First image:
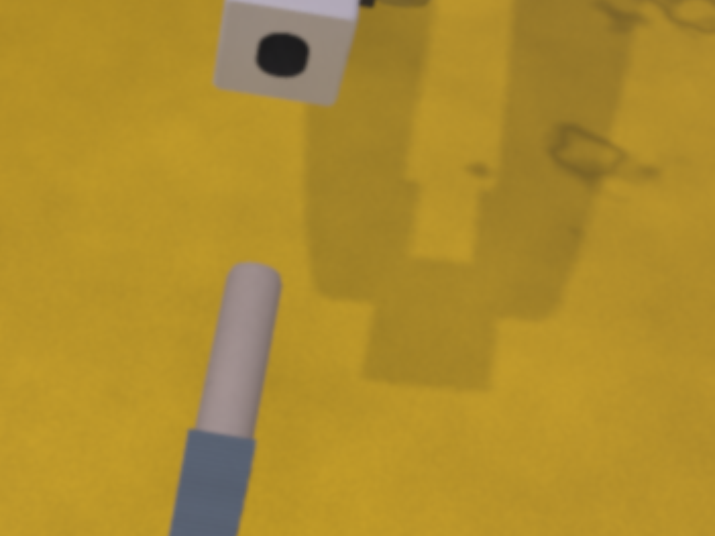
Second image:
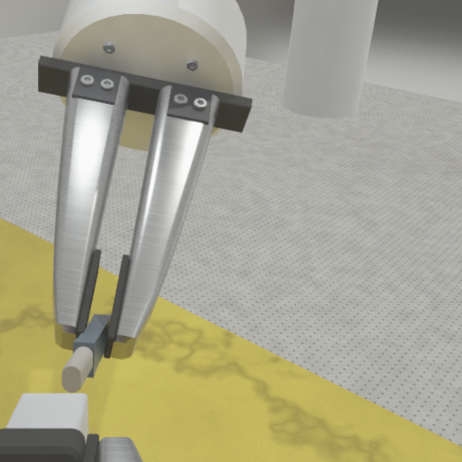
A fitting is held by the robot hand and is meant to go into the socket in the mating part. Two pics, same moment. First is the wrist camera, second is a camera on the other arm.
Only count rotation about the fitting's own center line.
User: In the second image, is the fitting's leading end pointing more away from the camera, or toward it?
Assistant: toward
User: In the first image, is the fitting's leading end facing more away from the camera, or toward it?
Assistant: away
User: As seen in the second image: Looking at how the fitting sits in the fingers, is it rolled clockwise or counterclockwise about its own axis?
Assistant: counterclockwise
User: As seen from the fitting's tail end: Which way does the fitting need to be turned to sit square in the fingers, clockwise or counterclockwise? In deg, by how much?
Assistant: 8.5° counterclockwise
